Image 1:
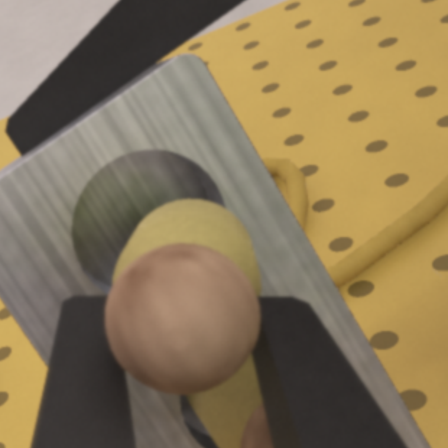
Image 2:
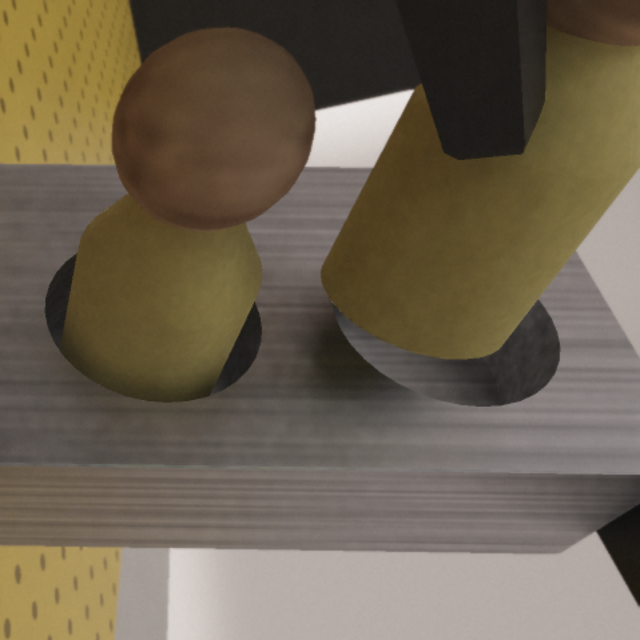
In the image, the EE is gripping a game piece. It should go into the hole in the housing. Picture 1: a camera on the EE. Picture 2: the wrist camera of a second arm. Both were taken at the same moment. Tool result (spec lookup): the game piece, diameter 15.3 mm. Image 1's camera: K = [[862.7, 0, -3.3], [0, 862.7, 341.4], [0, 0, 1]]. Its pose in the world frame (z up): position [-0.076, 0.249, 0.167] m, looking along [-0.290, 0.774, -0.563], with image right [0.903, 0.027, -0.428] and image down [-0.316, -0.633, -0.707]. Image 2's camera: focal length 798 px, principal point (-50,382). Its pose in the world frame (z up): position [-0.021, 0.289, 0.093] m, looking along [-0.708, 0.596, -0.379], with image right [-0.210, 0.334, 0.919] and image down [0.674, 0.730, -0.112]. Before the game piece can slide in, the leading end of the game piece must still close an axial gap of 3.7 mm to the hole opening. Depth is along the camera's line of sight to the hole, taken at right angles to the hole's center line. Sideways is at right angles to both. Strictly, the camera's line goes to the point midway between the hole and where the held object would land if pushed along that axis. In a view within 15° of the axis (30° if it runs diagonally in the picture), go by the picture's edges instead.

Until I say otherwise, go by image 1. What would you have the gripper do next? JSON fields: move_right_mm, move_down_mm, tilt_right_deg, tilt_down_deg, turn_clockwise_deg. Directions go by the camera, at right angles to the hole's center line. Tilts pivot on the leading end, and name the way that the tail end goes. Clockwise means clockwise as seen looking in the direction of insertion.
{"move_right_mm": -4.5, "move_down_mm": -3.5, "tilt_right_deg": 13, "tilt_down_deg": -1, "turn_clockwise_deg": 0}
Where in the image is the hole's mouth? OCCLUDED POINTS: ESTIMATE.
(149,228)
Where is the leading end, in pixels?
(189,261)
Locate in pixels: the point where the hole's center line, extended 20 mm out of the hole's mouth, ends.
(180,252)
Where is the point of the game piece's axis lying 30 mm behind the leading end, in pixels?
(180,320)
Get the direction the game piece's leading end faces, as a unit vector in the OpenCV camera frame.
[0.23, -0.27, 0.93]
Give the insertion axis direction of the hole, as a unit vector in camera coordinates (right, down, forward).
[0.01, -0.25, 0.97]
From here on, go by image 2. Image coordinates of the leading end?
(408,303)
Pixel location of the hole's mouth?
(442,316)
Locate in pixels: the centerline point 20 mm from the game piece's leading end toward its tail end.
(553,75)
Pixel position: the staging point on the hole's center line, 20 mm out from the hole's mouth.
(585,136)
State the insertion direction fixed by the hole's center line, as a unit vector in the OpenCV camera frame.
[0.00, 0.57, 0.82]
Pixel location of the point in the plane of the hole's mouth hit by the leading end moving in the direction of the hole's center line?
(388,330)
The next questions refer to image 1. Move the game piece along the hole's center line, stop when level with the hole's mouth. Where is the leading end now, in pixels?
(183,256)
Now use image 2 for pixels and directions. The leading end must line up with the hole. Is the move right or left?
Right
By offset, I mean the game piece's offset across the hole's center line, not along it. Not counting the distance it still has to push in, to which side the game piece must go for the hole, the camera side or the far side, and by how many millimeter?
To the far side, 4.9 mm.
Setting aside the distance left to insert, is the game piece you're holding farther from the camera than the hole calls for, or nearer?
Nearer
